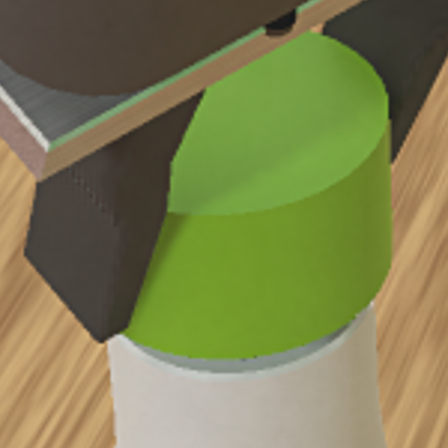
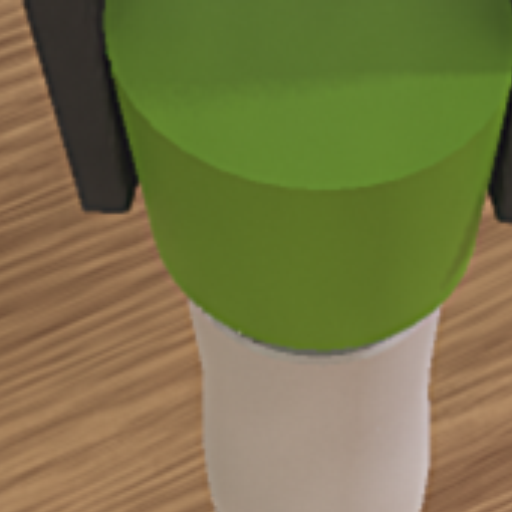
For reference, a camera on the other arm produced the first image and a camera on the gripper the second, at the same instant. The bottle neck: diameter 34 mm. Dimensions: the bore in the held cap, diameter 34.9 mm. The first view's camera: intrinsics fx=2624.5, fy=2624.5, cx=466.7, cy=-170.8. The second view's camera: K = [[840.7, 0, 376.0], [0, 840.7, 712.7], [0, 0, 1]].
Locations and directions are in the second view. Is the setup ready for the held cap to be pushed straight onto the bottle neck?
Yes. It's lined up and straight, so guide it straight on.

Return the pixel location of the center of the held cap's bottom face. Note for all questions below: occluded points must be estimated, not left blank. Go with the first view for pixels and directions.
[236, 255]

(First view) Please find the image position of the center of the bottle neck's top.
[238, 284]

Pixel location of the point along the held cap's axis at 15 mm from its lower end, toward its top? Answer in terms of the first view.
[229, 158]

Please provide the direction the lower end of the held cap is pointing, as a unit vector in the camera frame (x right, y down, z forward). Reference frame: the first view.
[0.01, 0.86, 0.50]

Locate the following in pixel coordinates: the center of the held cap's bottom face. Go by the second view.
[315, 211]

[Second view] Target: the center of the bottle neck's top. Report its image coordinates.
[315, 244]

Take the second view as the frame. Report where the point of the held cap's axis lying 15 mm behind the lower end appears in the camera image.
[314, 91]

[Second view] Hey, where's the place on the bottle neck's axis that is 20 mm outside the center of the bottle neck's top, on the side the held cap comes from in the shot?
[313, 91]

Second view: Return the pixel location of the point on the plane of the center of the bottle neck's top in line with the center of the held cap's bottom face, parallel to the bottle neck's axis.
[316, 243]

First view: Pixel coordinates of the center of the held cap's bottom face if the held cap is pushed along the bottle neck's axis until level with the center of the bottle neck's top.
[238, 285]
